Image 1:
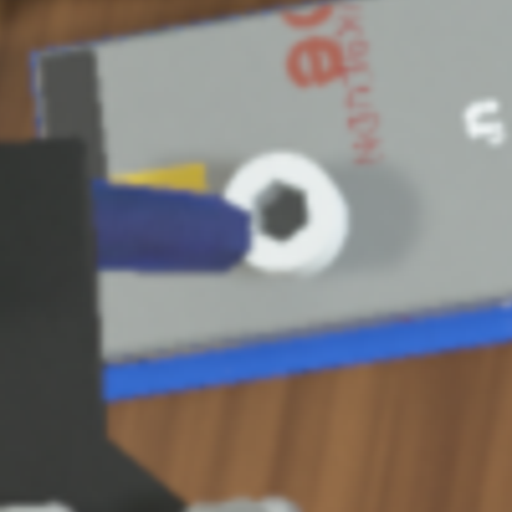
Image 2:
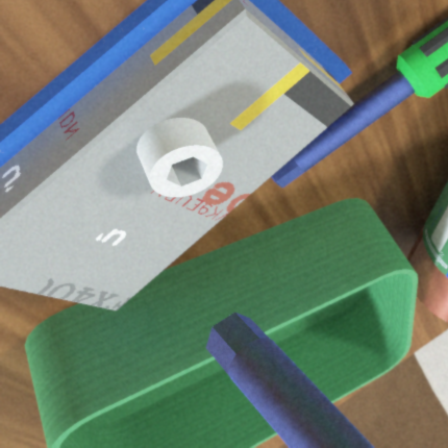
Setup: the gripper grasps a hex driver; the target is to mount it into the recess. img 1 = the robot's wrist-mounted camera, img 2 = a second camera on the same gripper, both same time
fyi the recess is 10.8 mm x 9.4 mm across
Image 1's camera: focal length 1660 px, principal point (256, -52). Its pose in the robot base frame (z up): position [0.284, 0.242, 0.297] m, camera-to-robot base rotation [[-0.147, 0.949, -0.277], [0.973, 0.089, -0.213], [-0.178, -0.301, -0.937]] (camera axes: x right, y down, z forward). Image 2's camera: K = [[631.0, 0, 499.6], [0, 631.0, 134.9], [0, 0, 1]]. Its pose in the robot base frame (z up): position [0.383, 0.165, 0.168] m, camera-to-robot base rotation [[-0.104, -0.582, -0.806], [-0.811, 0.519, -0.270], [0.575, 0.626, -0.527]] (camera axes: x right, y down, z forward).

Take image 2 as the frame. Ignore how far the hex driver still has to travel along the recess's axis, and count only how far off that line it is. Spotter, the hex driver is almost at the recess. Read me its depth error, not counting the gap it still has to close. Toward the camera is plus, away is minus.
+10 mm

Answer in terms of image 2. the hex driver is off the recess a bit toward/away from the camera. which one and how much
toward, 10 mm

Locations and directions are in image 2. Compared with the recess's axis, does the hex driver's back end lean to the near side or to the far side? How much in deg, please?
11 degrees to the near side

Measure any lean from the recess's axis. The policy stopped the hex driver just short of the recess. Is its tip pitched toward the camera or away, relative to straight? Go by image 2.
Its tip is pitched away from the camera.

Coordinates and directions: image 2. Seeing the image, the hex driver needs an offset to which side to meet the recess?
The right

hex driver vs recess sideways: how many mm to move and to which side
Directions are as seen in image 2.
6 mm, right

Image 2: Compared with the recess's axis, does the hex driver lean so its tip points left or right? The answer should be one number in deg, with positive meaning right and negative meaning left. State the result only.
-12

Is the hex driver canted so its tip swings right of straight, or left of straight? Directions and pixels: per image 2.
Left

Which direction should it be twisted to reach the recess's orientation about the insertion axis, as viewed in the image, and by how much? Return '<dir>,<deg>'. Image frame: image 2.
counterclockwise,4
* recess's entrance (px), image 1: (279, 211)
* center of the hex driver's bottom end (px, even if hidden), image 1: (223, 234)
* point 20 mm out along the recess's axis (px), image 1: (257, 190)
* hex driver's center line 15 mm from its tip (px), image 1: (166, 230)
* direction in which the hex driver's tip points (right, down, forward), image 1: [0.43, 0.19, 0.88]
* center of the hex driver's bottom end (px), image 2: (227, 331)
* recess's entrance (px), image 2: (187, 171)
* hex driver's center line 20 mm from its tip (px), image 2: (280, 390)
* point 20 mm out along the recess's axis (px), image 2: (212, 223)
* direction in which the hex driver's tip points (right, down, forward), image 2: [-0.74, -0.39, 0.54]
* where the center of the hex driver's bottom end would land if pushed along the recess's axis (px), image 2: (150, 156)
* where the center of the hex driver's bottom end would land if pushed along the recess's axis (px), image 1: (293, 284)
